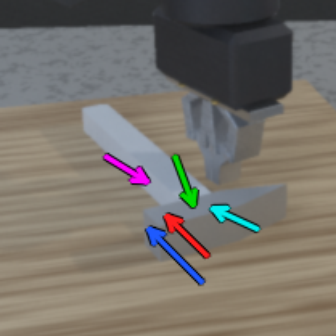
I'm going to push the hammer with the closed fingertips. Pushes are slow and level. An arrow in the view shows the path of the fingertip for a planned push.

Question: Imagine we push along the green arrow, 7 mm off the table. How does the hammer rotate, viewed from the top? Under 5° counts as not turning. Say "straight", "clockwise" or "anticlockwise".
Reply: anticlockwise
